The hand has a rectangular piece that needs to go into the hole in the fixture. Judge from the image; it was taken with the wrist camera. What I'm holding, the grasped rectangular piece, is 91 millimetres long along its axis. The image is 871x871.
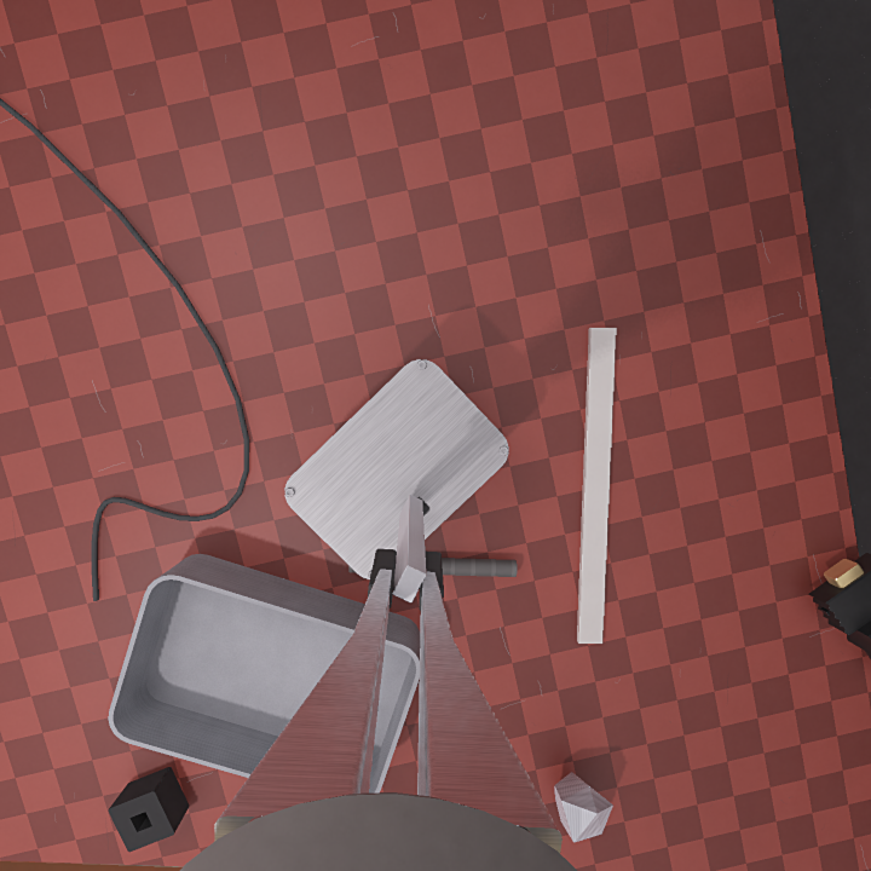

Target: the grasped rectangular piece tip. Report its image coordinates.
[411, 506]
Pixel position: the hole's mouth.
[416, 511]
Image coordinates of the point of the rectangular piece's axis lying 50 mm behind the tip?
[410, 541]
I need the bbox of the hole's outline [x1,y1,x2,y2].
[401, 496, 430, 525]
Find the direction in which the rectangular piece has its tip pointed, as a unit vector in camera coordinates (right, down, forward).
[-0.04, -0.15, 0.99]
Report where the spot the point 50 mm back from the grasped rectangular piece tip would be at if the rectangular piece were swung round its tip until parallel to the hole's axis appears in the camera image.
[409, 534]
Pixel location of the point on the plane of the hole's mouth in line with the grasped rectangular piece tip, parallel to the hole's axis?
[411, 503]
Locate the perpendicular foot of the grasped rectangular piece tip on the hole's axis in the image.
[415, 515]
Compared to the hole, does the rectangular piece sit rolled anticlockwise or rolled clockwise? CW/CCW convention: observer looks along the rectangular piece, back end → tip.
Anticlockwise
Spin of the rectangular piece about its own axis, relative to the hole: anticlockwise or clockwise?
Anticlockwise
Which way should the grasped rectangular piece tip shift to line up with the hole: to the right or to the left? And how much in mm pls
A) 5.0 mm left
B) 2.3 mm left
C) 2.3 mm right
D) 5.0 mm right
C
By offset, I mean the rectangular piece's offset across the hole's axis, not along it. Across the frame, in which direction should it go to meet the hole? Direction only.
right
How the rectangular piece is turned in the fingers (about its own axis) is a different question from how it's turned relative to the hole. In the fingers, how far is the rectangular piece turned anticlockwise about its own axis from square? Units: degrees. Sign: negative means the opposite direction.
-23.0
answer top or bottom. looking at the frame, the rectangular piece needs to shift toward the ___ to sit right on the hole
bottom
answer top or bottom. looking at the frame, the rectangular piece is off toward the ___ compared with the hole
top
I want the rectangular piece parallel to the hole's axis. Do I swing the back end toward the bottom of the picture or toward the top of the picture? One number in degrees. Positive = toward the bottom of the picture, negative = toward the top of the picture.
-3.6
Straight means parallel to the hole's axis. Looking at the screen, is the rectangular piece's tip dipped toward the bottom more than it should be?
No
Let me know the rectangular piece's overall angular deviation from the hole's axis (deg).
3.7 deg
